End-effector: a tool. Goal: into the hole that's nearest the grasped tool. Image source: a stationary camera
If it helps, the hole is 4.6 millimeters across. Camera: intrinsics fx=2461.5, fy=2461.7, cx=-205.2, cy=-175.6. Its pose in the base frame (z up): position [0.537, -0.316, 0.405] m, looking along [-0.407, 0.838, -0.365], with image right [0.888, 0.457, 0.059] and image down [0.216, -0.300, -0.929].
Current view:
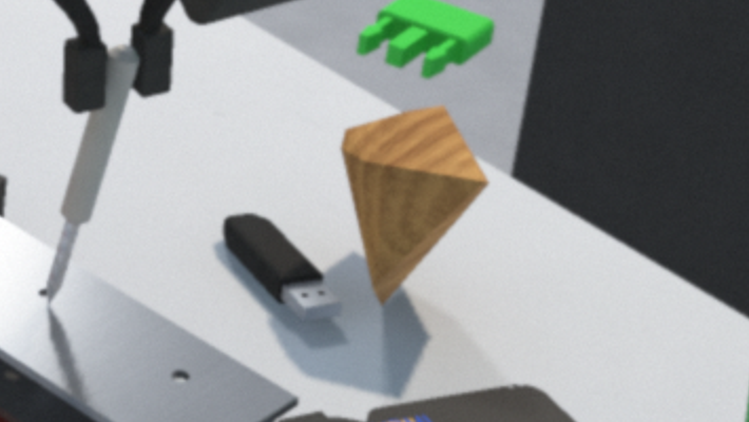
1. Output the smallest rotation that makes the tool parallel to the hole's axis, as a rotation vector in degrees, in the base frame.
[9, -10, -1]

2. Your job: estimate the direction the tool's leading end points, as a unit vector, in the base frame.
[-0.14, -0.06, -0.99]

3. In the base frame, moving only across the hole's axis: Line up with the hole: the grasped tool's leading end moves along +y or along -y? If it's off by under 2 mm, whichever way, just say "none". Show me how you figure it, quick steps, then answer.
Move right ≈ -0.4 mm, along [0.93, 0.35, 0.06]
Move to the far side ≈ 4.9 mm, along [-0.36, 0.93, 0.07]
y: -0.4 × 0.35 + 4.9 × 0.93 = 4.4 mm
Final answer: +y

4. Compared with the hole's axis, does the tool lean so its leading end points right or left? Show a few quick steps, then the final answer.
Leading end at (48, 304)
50 mm back along its center line: (98, 137)
If it were straight, that would be at (54, 138)
The difference has a component of 44.5 px right
At about 4.04 px/mm, that's 44.5 / 4.04 = 11.0 mm
Its rear end leans asin(11.0 / 50) = 13° that way, so its leading end points left
Final answer: Left

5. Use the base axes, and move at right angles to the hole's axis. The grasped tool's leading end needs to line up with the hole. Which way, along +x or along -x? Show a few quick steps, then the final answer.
Move right ≈ -0.4 mm, along [0.93, 0.35, 0.06]
Move to the far side ≈ 4.9 mm, along [-0.36, 0.93, 0.07]
x: -0.4 × 0.93 + 4.9 × -0.36 = -2.1 mm
Final answer: -x

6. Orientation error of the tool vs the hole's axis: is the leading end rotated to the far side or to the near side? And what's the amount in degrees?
Near side, 4°

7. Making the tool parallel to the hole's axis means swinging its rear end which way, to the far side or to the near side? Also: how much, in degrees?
Near side, 4°

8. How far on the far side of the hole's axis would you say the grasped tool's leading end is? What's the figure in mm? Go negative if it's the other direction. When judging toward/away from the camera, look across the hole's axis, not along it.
-4.9

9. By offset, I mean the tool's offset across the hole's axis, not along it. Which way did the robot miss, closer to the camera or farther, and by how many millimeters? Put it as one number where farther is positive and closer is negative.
-4.9 mm

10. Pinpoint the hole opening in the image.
(47, 293)

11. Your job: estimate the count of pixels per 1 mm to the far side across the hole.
2.3

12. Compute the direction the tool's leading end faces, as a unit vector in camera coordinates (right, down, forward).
[-0.22, 0.91, 0.37]

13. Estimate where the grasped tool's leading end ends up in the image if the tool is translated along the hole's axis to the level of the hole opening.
(48, 304)
